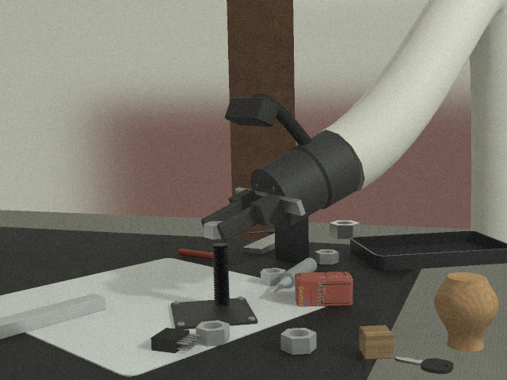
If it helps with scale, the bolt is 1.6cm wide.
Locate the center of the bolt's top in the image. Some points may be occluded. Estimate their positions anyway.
(220, 244)

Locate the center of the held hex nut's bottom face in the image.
(219, 236)

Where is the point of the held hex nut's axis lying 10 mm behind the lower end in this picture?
(219, 226)

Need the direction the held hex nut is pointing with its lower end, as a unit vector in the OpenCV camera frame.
[0.02, 0.99, 0.13]

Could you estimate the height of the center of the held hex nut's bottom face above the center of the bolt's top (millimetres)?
7.5 mm

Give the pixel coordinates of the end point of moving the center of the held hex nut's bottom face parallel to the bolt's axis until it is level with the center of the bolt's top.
(219, 244)

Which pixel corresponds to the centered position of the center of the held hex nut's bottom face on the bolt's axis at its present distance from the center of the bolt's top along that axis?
(220, 237)

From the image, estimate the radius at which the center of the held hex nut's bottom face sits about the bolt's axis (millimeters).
1.5 mm
